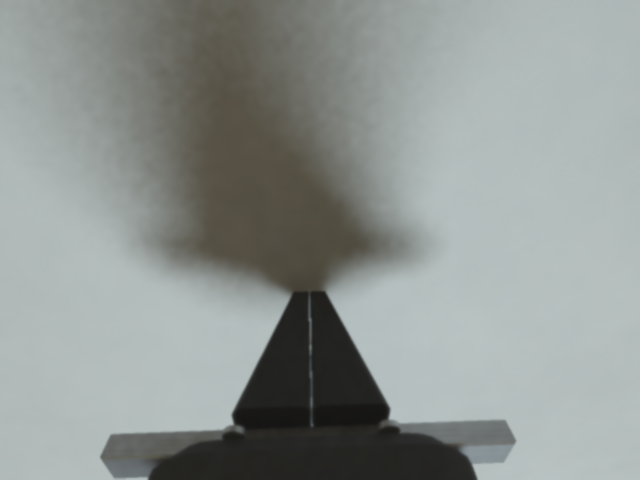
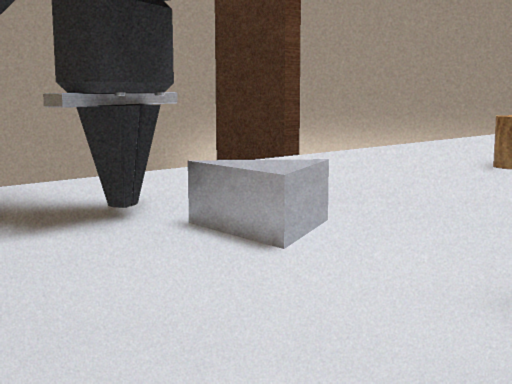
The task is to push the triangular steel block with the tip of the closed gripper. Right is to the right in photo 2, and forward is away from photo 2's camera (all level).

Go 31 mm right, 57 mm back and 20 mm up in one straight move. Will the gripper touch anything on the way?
No.
